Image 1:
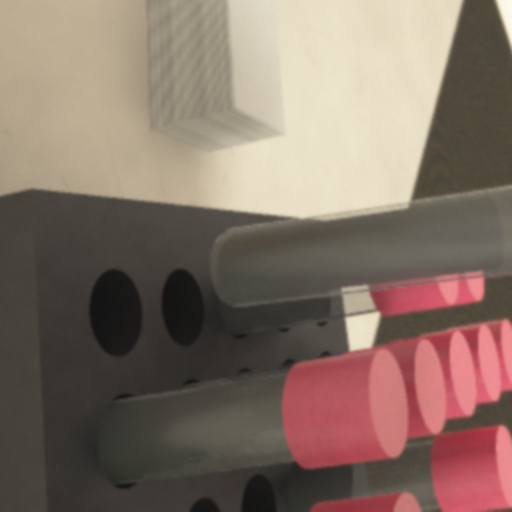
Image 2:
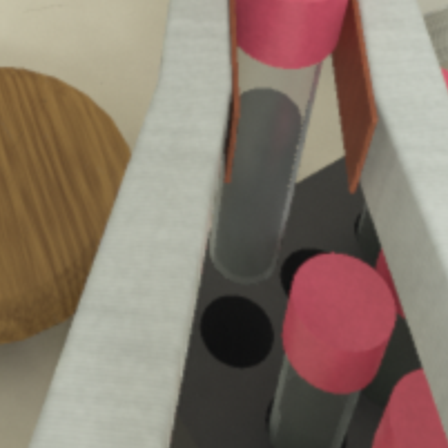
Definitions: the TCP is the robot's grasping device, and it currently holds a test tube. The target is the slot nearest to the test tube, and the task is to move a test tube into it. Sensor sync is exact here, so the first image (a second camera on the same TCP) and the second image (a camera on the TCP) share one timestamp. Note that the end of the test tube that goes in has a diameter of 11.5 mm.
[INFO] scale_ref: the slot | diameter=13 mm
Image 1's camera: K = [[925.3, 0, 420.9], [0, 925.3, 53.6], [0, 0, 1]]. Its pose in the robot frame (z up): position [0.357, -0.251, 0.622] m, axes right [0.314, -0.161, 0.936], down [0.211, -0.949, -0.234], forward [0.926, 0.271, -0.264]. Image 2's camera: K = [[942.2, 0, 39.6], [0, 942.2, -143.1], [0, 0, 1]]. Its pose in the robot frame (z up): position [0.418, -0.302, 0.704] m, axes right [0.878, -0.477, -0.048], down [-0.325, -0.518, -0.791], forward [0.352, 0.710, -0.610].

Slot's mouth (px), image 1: (116, 312)
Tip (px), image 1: (229, 268)
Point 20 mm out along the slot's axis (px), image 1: (233, 290)
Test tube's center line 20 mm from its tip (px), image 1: (350, 251)
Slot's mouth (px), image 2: (236, 330)
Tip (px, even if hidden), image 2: (242, 253)
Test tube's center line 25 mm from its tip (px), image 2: (256, 177)
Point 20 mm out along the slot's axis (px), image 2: (246, 272)
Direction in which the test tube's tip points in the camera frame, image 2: [0.06, 0.75, 0.66]
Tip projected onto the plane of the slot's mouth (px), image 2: (234, 308)
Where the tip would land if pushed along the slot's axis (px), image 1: (124, 288)
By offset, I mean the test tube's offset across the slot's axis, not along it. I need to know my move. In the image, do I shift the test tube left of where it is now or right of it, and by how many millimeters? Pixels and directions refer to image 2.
Right of it, 1.0 mm
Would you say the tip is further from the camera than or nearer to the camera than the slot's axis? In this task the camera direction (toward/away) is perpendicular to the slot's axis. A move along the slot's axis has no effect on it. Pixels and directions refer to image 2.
Further
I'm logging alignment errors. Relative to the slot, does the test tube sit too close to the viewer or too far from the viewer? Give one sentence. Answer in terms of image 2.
It sits too far from the viewer.
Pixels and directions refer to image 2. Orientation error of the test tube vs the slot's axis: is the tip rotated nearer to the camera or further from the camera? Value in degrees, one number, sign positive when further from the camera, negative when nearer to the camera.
4
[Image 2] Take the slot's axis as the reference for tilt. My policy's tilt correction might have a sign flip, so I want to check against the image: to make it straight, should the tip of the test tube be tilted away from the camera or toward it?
The tip should be tilted toward the camera.
